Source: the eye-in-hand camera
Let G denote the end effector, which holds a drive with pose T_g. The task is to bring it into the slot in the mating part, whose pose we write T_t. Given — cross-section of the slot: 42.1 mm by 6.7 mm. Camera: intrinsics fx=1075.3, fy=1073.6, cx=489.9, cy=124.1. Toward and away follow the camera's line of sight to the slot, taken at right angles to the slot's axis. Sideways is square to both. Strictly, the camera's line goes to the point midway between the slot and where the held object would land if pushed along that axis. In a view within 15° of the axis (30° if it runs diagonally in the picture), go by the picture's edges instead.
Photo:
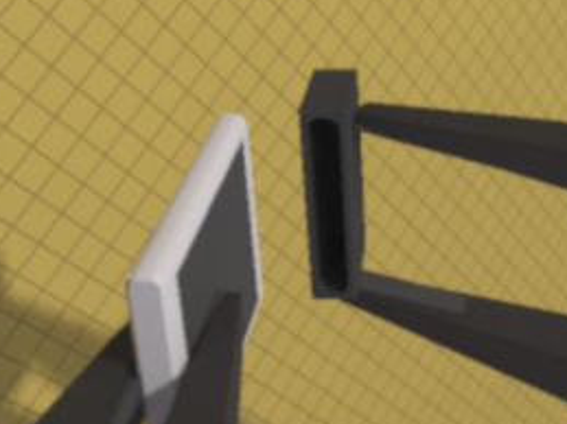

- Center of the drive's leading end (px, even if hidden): (240, 209)
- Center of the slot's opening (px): (328, 209)
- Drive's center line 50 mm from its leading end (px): (173, 366)
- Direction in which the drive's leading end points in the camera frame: [-0.01, -0.41, 0.91]
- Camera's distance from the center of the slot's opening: 22.9 cm
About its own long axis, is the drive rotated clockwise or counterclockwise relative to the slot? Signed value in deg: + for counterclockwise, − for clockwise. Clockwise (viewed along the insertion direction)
0.0
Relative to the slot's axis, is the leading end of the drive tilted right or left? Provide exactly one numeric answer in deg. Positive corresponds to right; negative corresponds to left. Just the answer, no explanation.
+0.4
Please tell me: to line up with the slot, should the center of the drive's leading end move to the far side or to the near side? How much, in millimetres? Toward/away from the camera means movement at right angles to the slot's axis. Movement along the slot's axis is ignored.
Far side, 1.9 mm
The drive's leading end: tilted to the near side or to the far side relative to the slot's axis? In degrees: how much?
0.0°
